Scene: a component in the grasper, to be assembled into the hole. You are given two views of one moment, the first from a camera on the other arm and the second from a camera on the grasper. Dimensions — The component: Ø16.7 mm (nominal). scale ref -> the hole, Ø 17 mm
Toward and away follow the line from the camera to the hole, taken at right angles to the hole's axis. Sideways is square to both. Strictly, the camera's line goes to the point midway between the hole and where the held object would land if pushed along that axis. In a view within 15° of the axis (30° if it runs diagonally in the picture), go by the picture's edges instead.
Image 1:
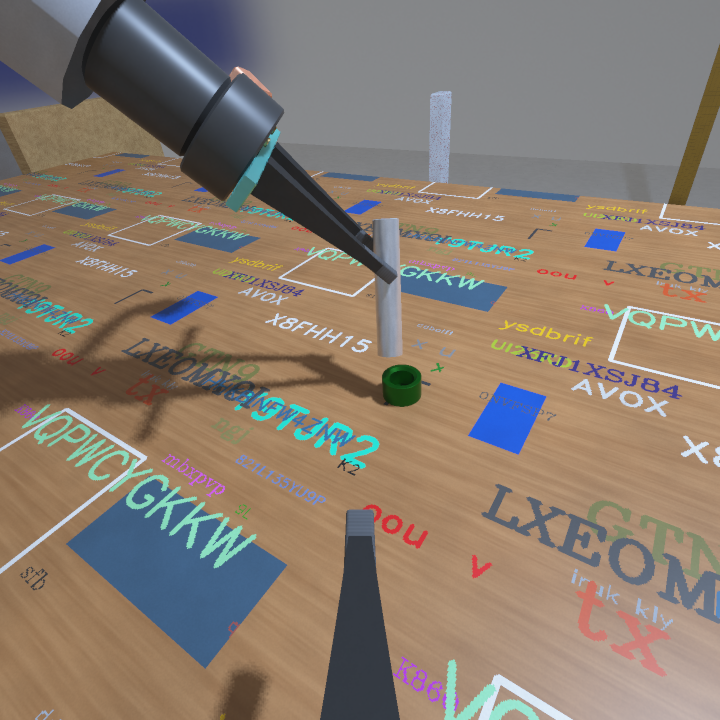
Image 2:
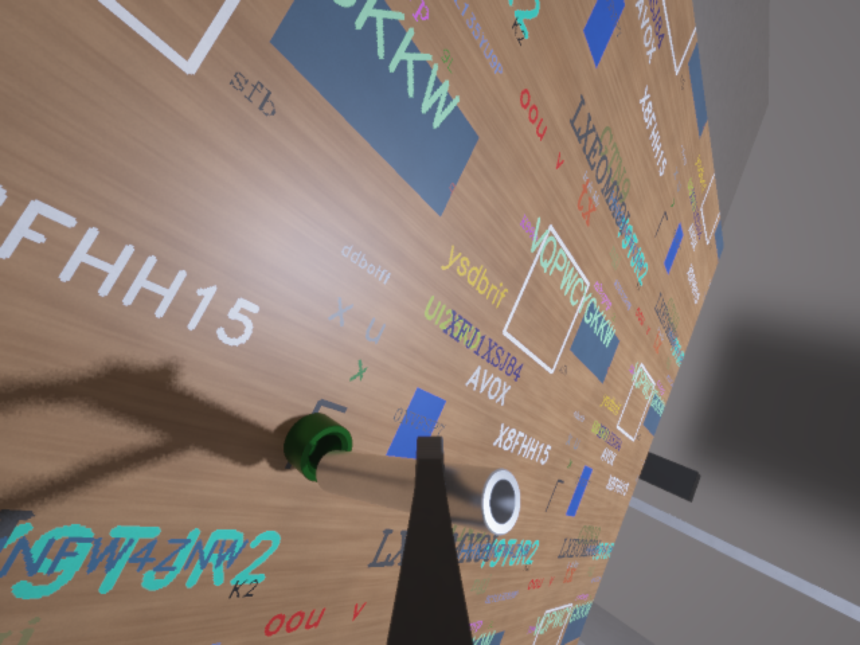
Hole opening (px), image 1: (401, 375)
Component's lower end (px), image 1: (390, 354)
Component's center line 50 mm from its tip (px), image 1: (387, 278)
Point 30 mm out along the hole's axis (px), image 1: (400, 339)
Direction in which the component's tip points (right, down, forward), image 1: [0.05, 0.97, 0.24]
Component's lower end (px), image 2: (334, 471)
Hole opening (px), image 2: (328, 454)
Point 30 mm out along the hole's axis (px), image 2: (368, 486)
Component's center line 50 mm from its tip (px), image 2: (414, 485)
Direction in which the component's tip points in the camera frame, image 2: [-0.68, 0.16, 0.71]
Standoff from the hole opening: 16 mm
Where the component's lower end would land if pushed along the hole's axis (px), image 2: (314, 454)
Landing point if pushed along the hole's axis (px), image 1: (390, 373)
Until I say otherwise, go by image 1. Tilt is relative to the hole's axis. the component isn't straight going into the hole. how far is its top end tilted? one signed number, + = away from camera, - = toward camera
+22°
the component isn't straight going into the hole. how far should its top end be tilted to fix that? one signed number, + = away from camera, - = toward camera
-22°
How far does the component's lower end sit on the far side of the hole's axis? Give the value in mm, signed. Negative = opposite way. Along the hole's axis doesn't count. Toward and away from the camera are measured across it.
3
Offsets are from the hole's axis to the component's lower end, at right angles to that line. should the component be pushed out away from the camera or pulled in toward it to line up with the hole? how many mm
pulled in toward the camera, 3 mm
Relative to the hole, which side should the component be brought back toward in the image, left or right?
Right
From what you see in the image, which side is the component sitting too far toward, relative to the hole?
The left
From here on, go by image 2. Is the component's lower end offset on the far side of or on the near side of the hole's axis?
Near side
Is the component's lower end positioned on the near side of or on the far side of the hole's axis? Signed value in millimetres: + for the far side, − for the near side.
-7
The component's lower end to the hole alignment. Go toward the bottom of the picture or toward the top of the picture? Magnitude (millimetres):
Up, 4 mm
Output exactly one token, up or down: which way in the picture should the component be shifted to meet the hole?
up
